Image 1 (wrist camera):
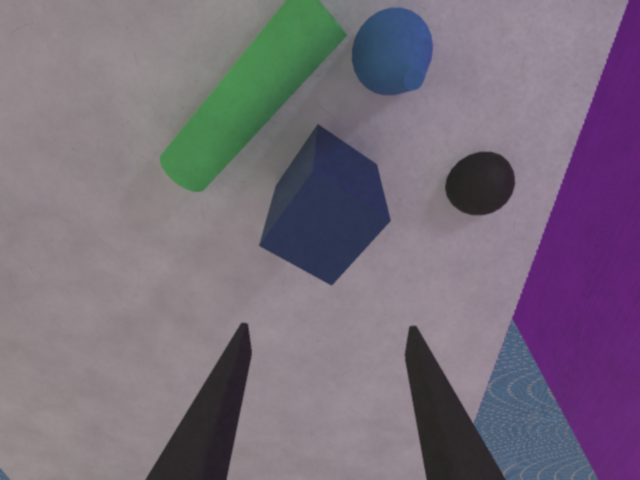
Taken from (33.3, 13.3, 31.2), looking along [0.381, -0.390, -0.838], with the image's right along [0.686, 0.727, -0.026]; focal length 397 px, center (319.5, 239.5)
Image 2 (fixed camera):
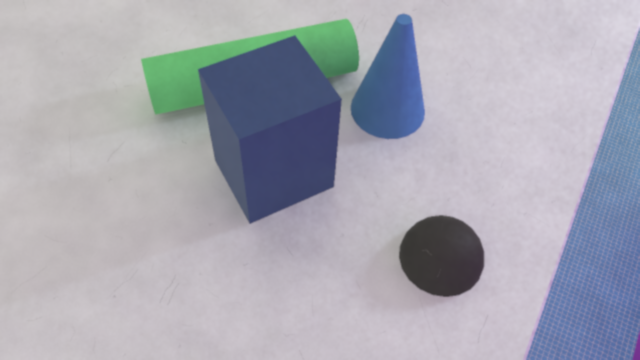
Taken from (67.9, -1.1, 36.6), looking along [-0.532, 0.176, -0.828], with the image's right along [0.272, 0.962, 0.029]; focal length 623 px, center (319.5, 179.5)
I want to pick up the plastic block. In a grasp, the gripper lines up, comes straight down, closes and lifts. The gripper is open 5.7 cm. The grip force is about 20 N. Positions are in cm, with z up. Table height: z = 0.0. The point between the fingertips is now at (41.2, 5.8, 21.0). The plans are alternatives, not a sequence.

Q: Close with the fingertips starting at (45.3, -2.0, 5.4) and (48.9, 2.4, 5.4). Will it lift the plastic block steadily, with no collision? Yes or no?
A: No

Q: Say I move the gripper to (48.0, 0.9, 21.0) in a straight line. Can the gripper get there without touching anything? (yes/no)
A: yes
